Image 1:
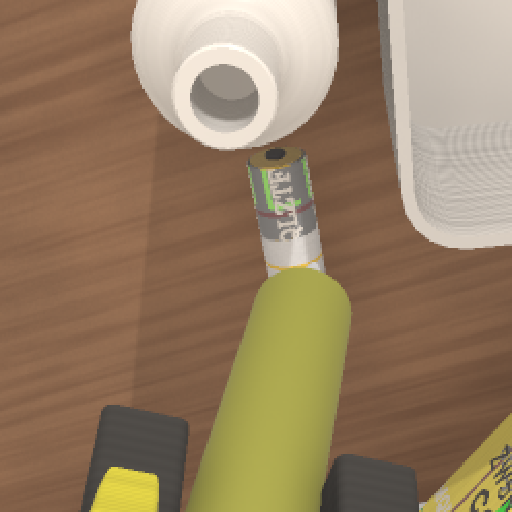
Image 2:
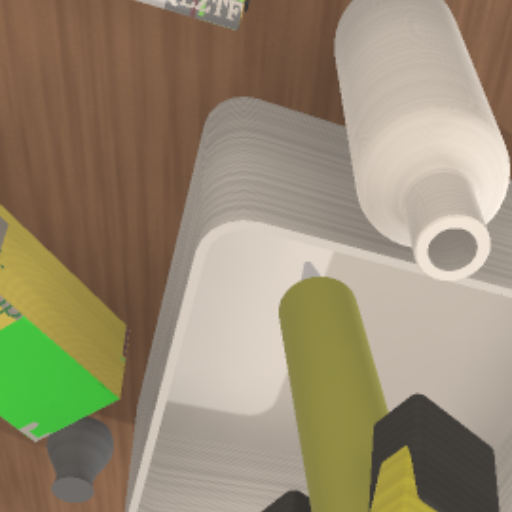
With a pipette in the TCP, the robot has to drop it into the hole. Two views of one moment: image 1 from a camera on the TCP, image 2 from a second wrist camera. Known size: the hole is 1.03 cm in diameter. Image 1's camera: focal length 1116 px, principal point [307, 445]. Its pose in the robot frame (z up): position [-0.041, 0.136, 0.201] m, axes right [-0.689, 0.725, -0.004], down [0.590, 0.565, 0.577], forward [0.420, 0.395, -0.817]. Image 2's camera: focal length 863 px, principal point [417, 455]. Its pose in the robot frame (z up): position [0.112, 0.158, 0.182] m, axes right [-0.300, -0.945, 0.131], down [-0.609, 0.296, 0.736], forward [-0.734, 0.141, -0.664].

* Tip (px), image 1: [313, 266]
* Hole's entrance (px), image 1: [224, 99]
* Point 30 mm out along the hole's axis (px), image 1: [209, 175]
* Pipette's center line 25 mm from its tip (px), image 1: [295, 340]
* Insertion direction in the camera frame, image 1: [0.00, -0.58, 0.82]
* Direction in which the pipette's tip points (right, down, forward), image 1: [0.11, -0.55, 0.83]
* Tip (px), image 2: [307, 264]
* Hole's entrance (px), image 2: [452, 250]
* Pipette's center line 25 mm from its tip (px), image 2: [324, 338]
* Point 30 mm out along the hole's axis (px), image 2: [479, 346]
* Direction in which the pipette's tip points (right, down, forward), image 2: [-0.21, -0.67, 0.71]
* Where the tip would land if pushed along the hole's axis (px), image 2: [307, 257]
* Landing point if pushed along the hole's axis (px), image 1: [313, 259]

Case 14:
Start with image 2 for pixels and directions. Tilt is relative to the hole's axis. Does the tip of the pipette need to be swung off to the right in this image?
Yes.

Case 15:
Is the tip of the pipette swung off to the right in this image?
No.

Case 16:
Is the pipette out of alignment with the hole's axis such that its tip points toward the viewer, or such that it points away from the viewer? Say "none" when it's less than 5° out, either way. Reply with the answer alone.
none

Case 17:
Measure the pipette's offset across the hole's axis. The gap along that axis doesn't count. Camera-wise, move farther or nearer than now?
Farther

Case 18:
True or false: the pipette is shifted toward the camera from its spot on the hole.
True
